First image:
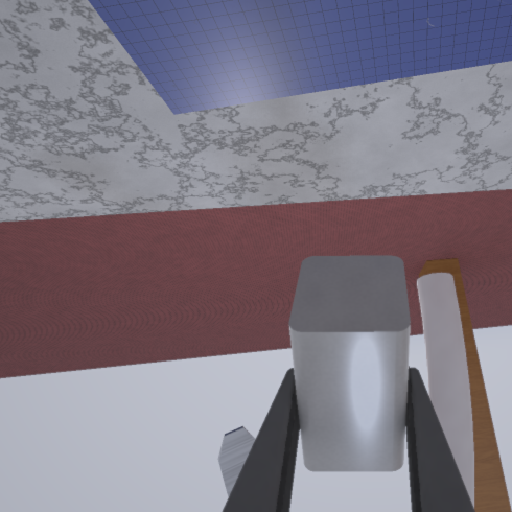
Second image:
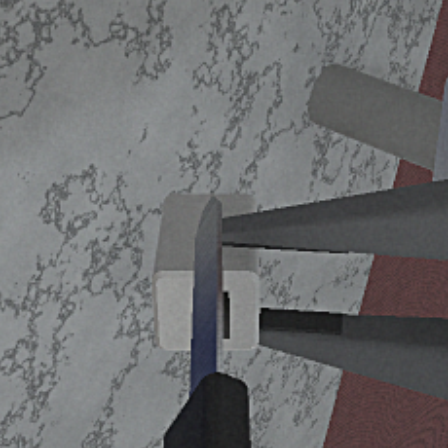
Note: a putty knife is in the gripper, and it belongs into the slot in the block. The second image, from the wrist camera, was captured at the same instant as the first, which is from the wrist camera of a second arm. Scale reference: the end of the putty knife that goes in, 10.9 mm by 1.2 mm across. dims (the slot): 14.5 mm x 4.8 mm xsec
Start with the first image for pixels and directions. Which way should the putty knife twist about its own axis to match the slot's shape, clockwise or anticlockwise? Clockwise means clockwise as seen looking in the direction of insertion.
anticlockwise
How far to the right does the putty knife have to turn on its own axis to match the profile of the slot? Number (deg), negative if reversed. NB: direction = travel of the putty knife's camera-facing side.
-29
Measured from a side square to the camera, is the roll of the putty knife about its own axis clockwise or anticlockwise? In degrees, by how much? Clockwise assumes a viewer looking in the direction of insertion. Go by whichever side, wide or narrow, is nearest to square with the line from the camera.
clockwise, 5°
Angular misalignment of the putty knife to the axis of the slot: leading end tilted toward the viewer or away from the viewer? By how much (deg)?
away, 2°
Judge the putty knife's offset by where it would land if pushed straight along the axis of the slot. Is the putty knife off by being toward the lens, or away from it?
Away from the lens, 10 mm.
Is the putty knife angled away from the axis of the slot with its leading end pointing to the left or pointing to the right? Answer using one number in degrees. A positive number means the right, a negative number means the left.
-2
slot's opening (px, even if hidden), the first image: [355, 437]
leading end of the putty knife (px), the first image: [233, 430]
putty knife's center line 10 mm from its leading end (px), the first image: [239, 456]
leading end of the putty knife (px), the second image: [208, 203]
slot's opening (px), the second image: [220, 315]
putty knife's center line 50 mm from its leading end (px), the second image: [206, 330]
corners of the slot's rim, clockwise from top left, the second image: [210, 291], [229, 291], [229, 338], [211, 338]
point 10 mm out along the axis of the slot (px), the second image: [219, 338]
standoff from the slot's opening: 0.000 m
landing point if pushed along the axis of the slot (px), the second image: [208, 203]
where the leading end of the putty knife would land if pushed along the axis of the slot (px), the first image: [233, 430]
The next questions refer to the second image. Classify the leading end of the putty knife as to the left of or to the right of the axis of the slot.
left
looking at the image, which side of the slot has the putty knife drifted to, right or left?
left
